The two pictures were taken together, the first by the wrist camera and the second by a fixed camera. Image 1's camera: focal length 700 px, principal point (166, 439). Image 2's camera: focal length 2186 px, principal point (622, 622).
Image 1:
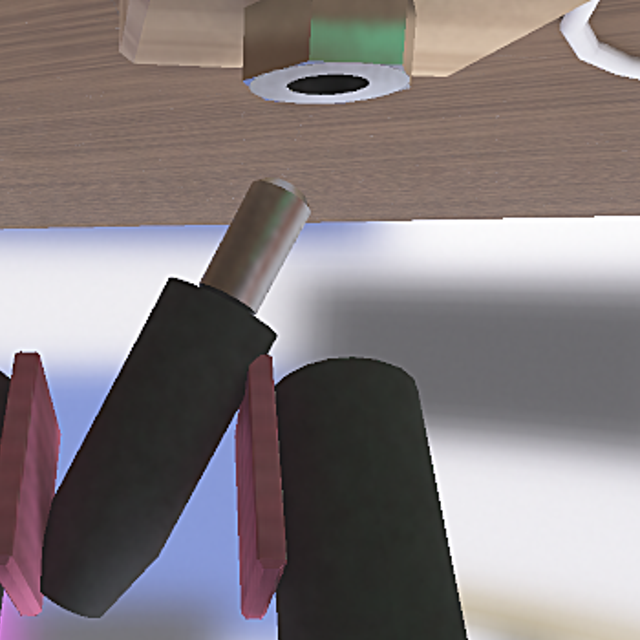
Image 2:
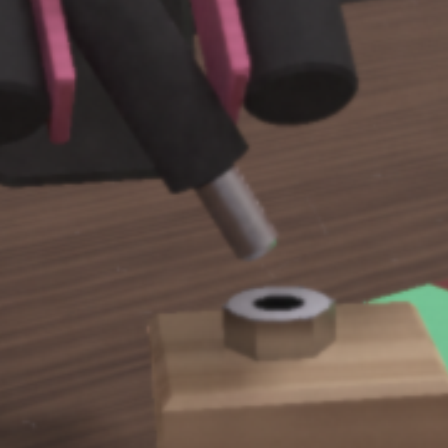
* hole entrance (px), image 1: (327, 84)
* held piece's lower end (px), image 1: (285, 190)
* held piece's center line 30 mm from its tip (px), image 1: (117, 505)
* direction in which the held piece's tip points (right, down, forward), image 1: [0.47, -0.88, -0.07]
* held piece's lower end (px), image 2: (261, 252)
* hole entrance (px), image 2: (278, 303)
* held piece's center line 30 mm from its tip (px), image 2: (116, 19)
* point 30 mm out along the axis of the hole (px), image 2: (267, 48)
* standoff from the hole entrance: 7 mm
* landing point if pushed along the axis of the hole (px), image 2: (264, 312)
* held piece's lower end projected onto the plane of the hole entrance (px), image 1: (290, 93)
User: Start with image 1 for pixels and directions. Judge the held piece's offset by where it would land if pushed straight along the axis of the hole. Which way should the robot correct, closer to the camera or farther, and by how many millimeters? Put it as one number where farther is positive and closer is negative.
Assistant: -2 mm
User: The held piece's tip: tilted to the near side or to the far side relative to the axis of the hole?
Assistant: far side
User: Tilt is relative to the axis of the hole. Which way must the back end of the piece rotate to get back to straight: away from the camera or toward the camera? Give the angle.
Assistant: Away from the camera, 14°
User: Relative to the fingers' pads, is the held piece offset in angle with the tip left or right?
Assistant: right
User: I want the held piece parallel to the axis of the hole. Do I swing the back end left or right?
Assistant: right
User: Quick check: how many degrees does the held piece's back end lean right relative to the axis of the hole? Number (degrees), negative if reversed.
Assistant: -25
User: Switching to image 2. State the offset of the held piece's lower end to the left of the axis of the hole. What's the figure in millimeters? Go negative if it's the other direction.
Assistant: +2
